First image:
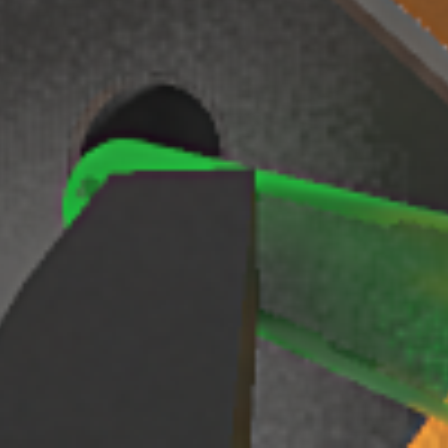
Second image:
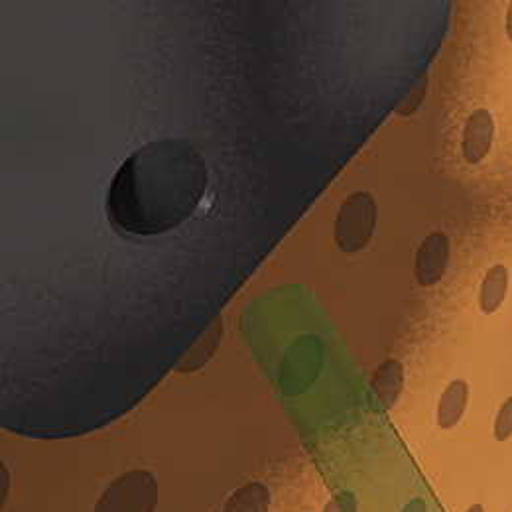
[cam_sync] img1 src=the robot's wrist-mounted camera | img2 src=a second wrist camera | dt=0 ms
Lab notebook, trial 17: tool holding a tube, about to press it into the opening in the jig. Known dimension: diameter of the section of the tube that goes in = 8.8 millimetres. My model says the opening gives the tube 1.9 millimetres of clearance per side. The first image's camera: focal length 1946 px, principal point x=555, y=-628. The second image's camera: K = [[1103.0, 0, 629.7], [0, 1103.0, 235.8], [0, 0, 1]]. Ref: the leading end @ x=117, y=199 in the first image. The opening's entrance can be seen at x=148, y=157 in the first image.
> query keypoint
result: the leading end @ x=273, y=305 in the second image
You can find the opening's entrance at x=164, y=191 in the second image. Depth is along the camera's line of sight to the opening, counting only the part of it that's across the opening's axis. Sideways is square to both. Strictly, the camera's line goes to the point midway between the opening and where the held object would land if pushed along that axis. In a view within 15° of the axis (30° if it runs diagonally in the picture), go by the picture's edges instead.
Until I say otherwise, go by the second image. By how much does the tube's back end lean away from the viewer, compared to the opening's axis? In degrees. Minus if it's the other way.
16
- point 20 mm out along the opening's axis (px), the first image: x=107, y=172
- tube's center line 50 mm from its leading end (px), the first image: x=346, y=278
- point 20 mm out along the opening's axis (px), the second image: x=261, y=268
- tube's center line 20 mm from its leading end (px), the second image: x=361, y=457
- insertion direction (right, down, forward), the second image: [-0.75, -0.45, 0.48]
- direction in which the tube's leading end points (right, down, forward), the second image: [-0.56, -0.78, 0.30]
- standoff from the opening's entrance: 24.9 mm
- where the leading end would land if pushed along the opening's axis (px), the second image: x=149, y=206
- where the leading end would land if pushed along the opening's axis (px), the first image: x=166, y=177
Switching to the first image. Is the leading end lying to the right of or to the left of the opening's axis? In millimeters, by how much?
right, 1.7 mm
